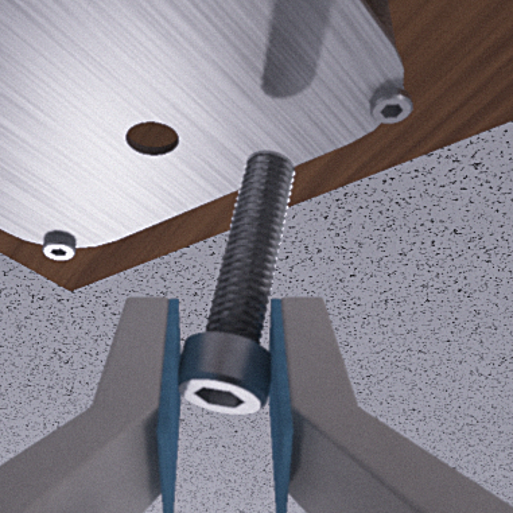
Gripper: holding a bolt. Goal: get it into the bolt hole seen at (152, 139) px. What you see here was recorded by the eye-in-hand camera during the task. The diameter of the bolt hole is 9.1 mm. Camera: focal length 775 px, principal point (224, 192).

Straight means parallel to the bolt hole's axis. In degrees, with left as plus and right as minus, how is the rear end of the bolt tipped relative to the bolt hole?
+12°

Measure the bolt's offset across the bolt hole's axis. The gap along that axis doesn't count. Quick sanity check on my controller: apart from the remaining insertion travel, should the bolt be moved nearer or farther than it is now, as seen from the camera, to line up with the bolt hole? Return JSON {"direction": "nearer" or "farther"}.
{"direction": "farther"}

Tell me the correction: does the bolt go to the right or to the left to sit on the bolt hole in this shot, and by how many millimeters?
To the left, 19 millimeters
